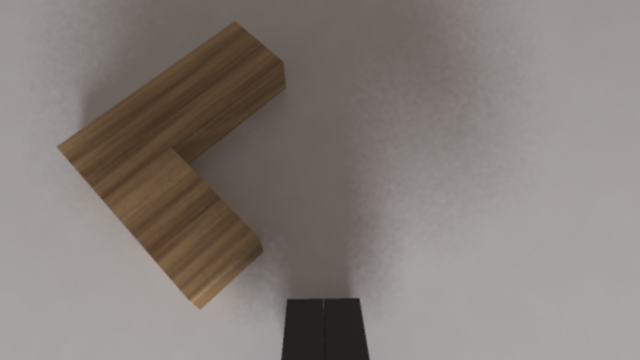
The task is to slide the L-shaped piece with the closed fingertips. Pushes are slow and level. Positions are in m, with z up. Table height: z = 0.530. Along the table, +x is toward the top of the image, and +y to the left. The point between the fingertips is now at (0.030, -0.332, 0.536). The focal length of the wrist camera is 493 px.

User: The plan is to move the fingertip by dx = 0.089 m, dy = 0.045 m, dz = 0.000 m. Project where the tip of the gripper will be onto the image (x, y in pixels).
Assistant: (193, 61)

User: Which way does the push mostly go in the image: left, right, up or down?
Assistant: up

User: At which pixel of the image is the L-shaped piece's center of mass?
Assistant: (182, 152)

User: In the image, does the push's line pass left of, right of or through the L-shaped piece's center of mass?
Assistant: Right of it

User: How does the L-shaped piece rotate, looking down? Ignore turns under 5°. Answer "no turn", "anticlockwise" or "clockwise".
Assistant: anticlockwise
